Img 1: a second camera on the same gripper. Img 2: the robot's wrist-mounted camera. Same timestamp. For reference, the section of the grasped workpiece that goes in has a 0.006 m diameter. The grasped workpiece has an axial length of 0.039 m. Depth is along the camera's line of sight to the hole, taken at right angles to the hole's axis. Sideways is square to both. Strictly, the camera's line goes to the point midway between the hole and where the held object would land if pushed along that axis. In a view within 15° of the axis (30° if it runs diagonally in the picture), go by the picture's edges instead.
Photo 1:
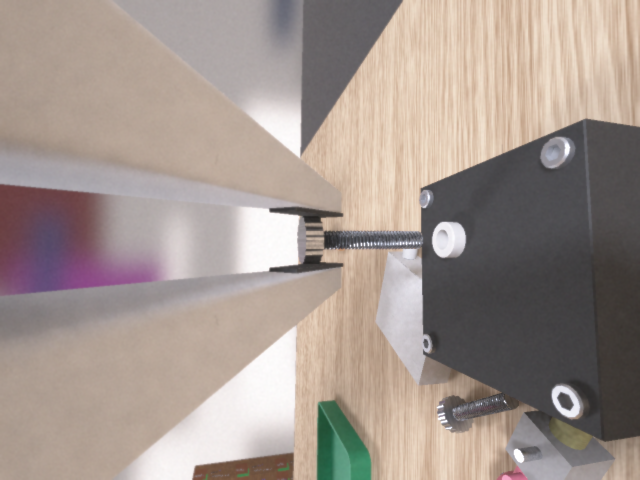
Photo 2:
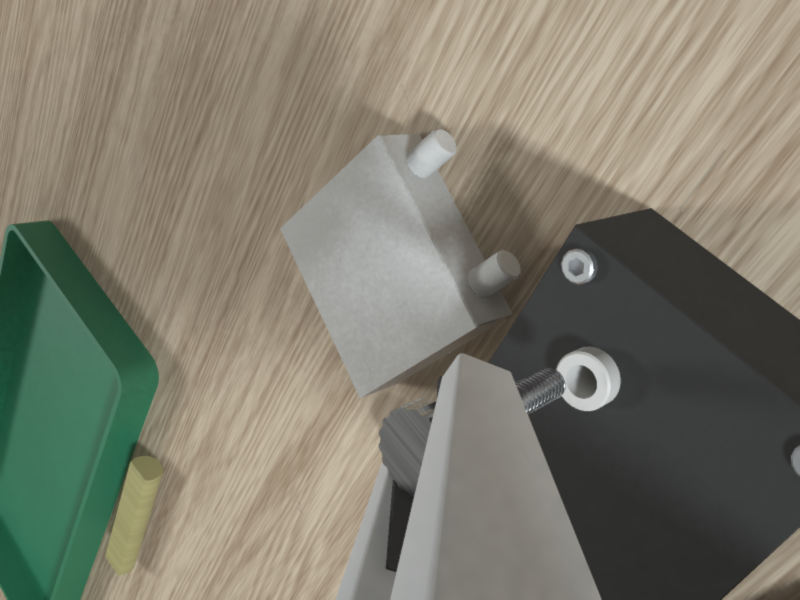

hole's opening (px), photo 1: (442, 239)
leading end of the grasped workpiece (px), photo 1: (418, 240)
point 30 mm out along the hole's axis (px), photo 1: (354, 236)
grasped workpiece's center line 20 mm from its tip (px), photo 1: (360, 240)
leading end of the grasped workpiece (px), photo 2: (552, 382)
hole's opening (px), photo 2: (581, 381)
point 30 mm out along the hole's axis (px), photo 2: (489, 428)
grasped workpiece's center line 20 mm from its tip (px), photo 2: (487, 415)
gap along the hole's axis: 7.0 mm
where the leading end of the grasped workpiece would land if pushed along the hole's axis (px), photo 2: (571, 373)
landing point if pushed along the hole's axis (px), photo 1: (437, 240)

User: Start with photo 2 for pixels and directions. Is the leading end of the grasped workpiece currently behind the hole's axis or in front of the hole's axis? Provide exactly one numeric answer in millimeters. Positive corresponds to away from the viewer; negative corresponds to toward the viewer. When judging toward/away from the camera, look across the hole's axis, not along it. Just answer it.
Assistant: 1.1

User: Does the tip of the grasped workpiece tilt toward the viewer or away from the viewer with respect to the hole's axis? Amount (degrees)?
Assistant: 1° toward

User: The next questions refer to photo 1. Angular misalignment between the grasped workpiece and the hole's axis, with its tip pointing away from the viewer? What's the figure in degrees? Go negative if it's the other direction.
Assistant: 0
